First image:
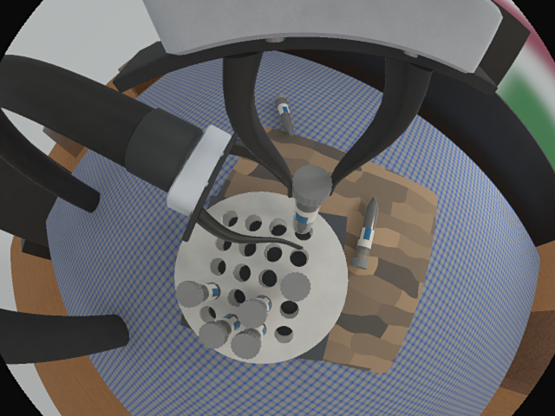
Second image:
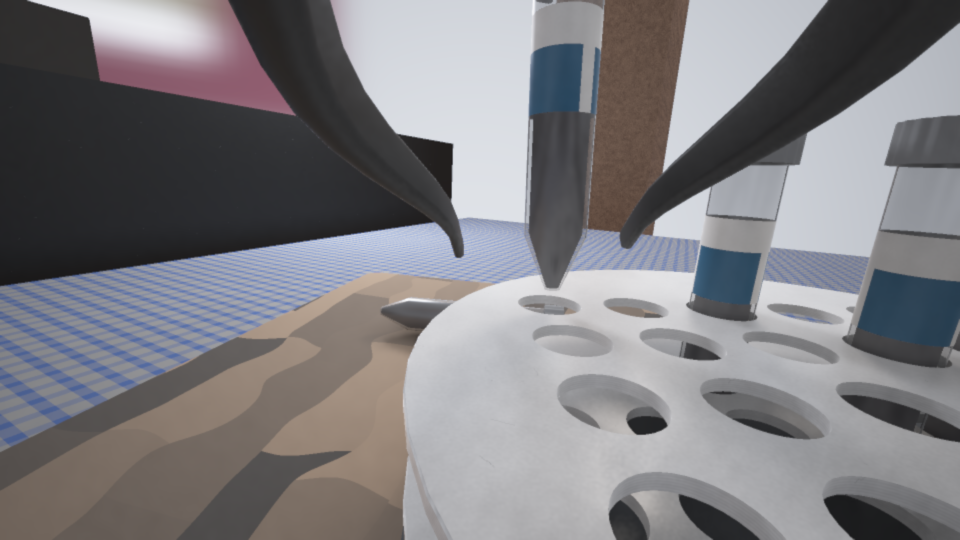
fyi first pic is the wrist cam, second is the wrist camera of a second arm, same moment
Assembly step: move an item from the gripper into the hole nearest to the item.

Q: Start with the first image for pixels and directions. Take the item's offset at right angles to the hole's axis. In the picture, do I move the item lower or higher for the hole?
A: Move it lower in the picture.
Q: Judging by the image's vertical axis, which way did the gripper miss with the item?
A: Up
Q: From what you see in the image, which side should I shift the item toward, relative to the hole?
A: The right
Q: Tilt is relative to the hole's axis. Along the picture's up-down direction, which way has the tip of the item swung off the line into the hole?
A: Downward
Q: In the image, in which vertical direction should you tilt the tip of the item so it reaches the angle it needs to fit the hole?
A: Up
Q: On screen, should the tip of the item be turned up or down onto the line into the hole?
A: up
